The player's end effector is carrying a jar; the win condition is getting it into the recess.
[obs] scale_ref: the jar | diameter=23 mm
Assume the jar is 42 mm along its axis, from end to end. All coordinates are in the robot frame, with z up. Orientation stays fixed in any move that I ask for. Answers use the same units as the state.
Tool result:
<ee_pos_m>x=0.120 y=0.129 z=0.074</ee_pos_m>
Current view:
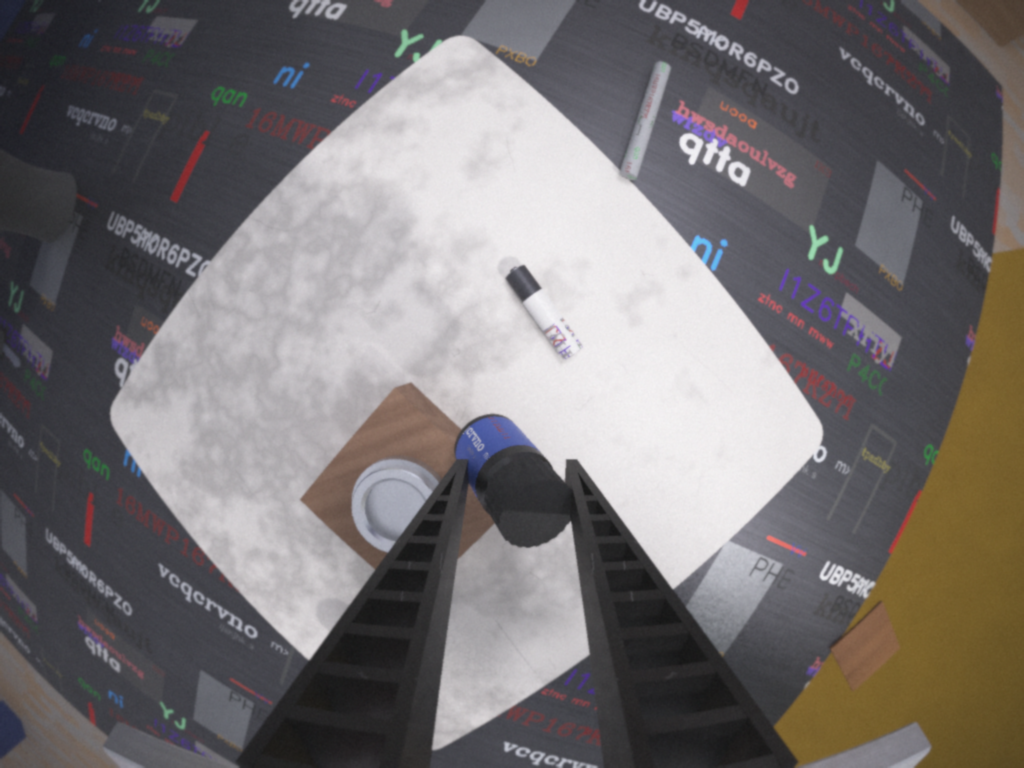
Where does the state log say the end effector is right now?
x=0.120 y=0.129 z=0.074
